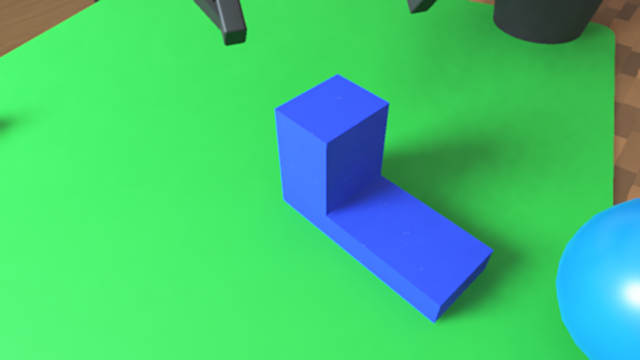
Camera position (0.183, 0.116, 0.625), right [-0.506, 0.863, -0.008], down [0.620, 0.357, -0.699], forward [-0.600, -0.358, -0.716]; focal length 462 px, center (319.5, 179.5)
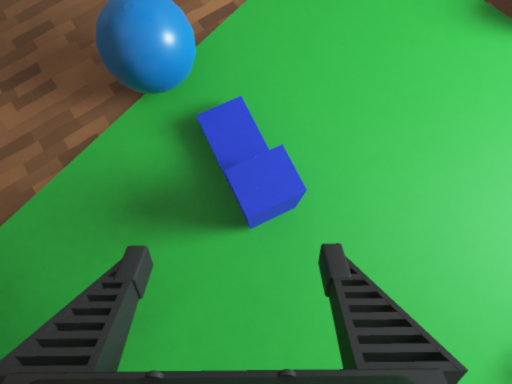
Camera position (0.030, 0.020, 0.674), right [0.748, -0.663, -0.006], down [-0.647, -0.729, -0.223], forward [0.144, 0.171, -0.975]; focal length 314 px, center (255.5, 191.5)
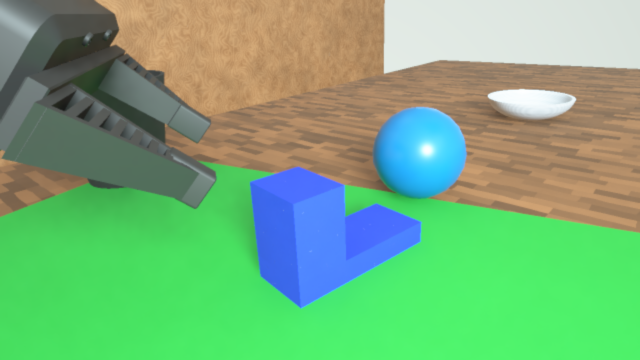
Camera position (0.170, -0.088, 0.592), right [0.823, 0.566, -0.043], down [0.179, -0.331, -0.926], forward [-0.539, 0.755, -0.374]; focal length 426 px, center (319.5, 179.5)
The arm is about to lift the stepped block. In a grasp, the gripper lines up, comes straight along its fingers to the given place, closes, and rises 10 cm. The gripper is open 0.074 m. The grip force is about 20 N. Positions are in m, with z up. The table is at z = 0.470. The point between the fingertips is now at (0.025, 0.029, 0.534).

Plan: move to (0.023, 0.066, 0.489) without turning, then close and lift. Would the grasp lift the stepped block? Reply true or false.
false

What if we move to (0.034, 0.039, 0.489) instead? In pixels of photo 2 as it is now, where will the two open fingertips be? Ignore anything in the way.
(178, 234) and (304, 232)

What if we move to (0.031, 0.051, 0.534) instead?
(132, 211) and (295, 209)

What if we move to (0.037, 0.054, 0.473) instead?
(174, 216) and (288, 215)
